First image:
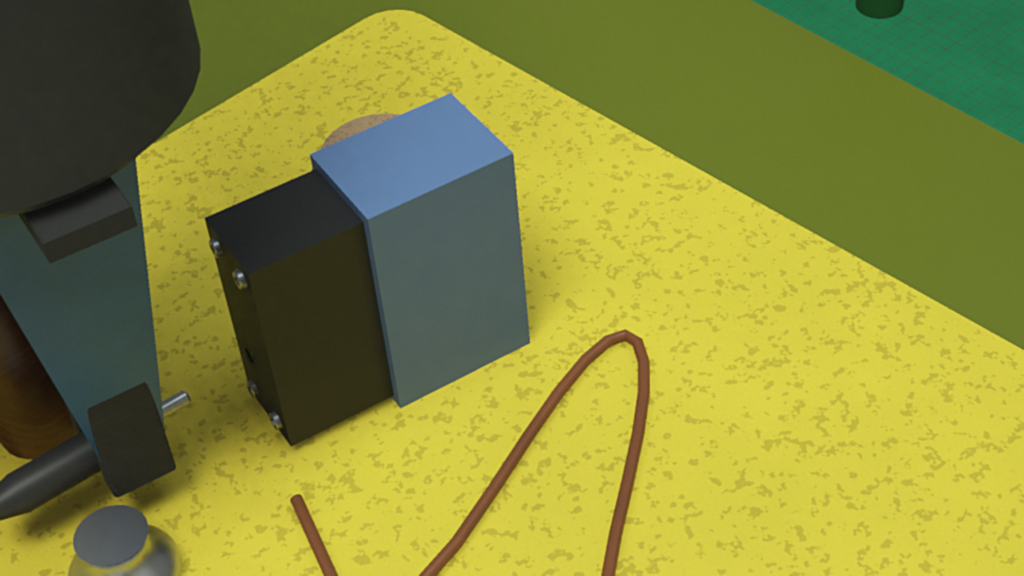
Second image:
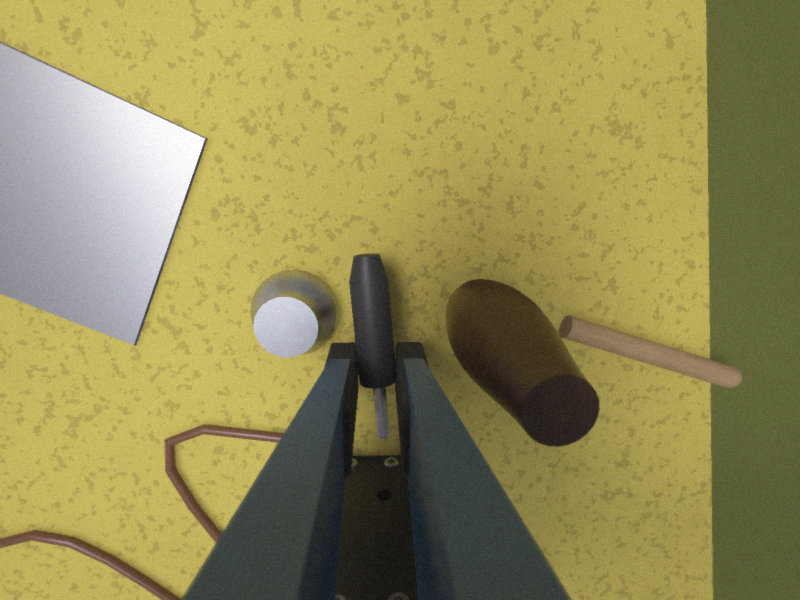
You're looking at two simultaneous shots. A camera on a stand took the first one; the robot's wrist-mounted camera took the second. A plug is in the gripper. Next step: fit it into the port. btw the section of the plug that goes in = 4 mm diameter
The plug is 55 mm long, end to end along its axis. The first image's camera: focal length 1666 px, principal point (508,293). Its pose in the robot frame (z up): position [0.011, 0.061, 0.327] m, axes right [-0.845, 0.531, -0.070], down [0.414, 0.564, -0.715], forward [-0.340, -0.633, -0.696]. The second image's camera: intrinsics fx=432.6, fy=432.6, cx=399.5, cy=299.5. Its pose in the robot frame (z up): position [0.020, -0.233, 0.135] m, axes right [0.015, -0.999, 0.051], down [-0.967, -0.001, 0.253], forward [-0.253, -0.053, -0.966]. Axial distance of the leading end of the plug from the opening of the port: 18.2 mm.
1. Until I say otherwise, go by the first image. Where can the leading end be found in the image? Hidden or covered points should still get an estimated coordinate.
(187,395)

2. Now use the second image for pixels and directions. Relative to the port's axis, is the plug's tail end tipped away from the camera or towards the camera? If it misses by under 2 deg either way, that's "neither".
neither

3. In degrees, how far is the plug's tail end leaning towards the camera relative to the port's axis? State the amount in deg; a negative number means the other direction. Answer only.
-1

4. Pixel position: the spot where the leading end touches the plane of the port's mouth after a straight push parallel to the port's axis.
(383,488)

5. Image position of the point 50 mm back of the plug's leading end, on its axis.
(368,271)

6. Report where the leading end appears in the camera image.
(383,436)

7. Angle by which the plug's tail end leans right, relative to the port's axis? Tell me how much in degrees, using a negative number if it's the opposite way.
-5

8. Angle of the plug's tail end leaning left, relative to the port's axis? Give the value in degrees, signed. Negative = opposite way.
5

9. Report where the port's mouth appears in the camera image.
(384,495)

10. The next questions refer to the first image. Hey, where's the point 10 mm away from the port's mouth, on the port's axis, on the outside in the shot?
(214,372)

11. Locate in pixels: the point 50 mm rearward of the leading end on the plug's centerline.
(9,498)

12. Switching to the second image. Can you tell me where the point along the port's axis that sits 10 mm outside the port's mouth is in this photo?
(384,466)

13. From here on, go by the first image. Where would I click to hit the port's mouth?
(249,355)

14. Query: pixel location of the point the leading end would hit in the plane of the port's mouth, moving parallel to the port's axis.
(252,365)

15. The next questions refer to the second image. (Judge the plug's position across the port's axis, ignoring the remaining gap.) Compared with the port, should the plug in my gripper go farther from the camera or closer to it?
It should go closer to the camera.

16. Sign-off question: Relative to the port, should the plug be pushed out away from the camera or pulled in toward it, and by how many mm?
In toward the camera, 3.3 mm
